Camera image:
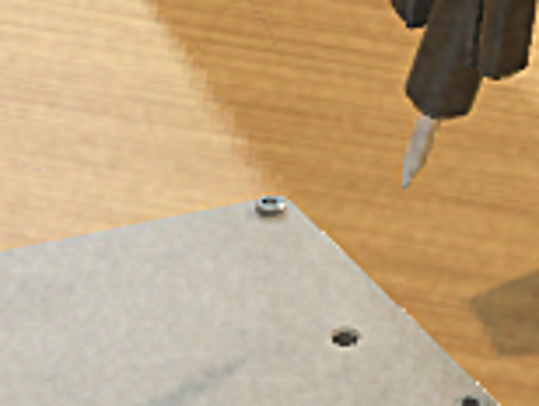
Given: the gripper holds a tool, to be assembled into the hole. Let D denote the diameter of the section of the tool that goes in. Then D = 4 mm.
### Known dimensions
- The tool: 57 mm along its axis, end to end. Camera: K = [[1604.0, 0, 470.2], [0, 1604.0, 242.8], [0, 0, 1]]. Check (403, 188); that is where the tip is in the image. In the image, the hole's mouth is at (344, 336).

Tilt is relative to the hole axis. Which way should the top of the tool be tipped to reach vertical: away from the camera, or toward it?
away
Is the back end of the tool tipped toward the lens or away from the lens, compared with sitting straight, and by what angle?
Toward the lens, 5°
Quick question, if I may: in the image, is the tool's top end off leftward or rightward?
It is off 16° rightward.
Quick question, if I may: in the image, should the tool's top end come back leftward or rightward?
It should come back 16° leftward.
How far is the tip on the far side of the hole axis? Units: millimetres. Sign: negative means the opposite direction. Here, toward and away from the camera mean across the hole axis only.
+13
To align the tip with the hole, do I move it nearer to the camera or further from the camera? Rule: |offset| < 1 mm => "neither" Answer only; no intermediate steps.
nearer
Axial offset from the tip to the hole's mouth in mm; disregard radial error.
21 mm
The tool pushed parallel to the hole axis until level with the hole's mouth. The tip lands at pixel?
(398, 297)
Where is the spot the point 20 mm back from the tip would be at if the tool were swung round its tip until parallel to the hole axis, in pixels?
(408, 75)
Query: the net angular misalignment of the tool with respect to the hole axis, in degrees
16
